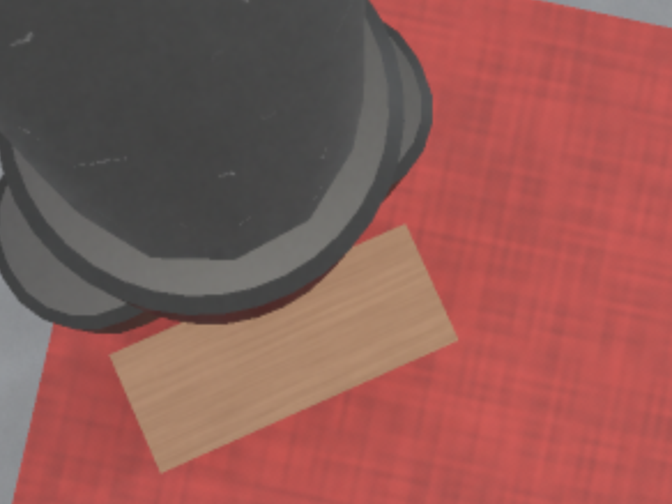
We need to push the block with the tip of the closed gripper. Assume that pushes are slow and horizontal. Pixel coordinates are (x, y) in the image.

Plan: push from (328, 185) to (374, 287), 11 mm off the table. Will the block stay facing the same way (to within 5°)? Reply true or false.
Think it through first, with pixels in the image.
In the image, it goes mostly down.
The center of mass is at (282, 348).
The push's line passes right of the center of mass.
Pushing down, right of the center of mass, turns it clockwise.
Answer: false
